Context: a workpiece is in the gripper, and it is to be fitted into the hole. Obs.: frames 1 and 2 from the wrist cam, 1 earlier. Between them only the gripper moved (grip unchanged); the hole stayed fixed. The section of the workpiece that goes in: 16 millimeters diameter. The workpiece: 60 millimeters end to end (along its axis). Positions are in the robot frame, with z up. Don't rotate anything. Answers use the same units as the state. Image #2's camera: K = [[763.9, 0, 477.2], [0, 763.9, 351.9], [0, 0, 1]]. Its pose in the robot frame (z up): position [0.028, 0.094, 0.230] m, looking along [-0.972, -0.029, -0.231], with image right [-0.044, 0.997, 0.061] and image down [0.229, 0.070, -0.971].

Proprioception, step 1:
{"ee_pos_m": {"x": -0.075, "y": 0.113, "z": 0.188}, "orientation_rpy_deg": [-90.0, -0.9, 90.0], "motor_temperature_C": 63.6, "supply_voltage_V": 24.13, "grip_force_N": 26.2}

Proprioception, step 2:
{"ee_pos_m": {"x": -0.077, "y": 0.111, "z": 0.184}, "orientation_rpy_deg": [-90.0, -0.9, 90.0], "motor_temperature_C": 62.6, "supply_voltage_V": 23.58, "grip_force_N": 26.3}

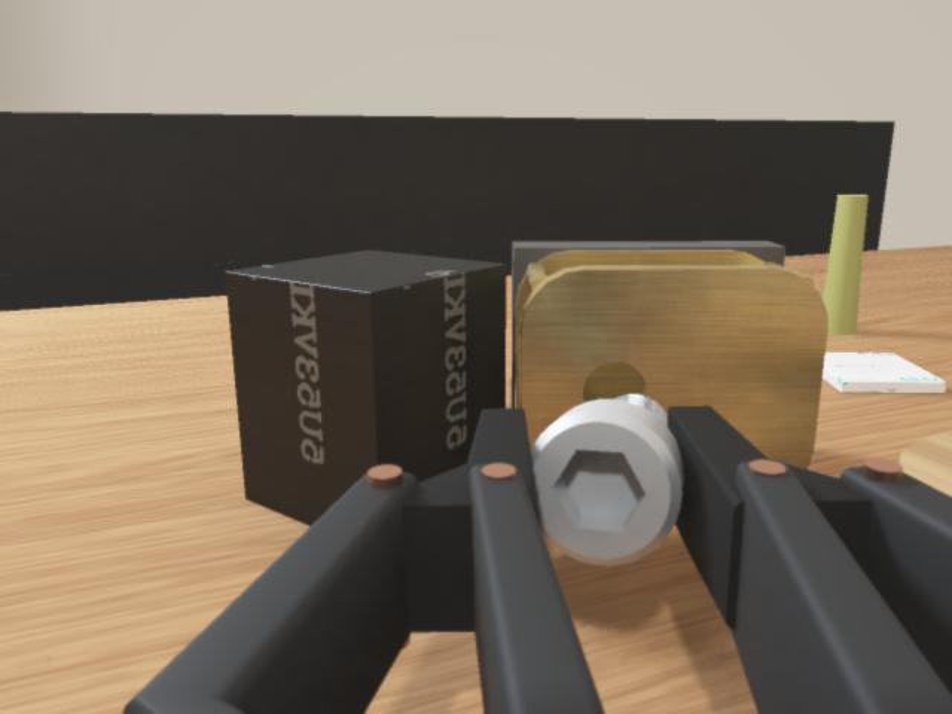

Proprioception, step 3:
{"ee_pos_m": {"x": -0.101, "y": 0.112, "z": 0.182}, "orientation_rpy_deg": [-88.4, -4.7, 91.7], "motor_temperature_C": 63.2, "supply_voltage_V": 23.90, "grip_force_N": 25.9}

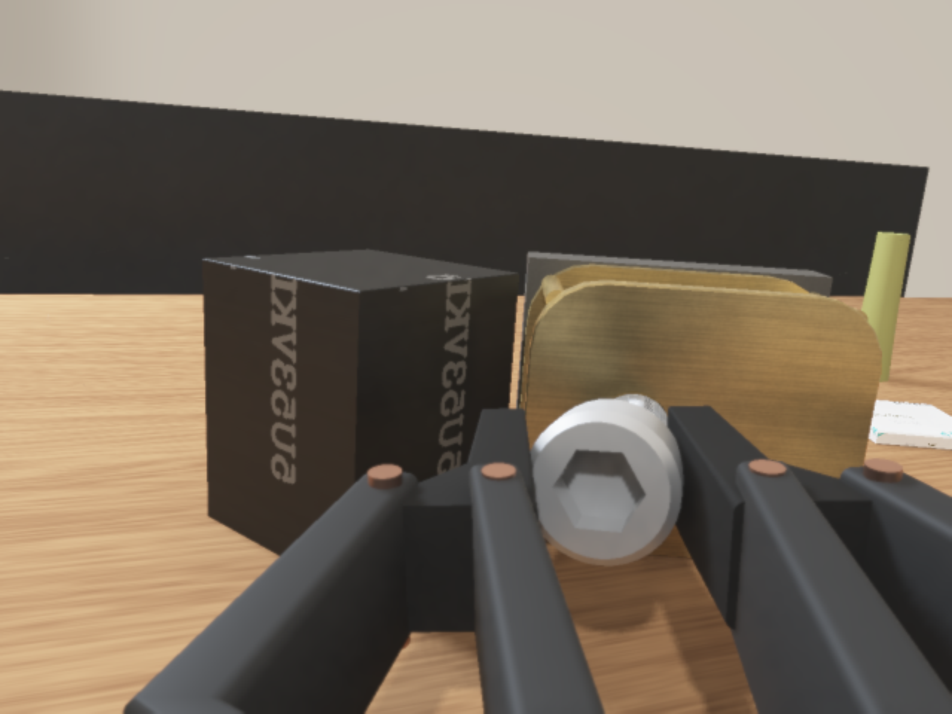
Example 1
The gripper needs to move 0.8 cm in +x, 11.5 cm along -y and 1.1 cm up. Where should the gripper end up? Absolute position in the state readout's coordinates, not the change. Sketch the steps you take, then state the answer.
Now at {"x": -0.101, "y": 0.112, "z": 0.182}
Move by {"x": 0.008, "y": -0.115, "z": 0.011}
x: -0.101 + 0.008 = -0.093
y: 0.112 - 0.115 = -0.003
z: 0.182 + 0.011 = 0.193
So: {"x": -0.093, "y": -0.003, "z": 0.193}
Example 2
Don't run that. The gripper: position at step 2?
{"x": -0.077, "y": 0.111, "z": 0.184}
